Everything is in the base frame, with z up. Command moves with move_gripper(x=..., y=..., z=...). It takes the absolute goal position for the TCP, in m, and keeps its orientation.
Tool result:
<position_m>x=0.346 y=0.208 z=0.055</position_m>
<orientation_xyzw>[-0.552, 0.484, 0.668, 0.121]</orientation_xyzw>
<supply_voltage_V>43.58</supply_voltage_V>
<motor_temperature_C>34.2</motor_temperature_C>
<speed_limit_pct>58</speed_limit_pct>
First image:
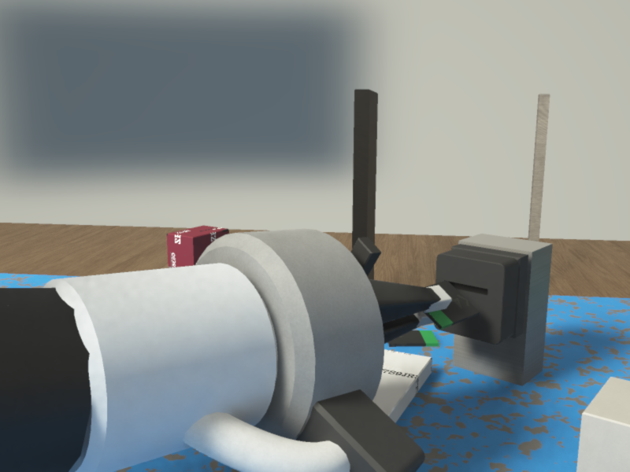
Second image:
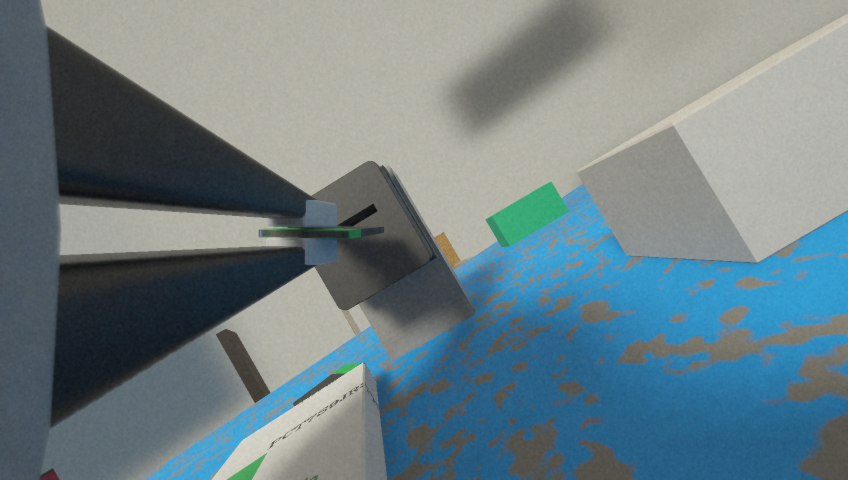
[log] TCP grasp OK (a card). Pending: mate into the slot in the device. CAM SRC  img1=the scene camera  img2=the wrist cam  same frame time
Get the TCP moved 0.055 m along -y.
move_gripper(x=0.346, y=0.153, z=0.055)

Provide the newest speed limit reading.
58%
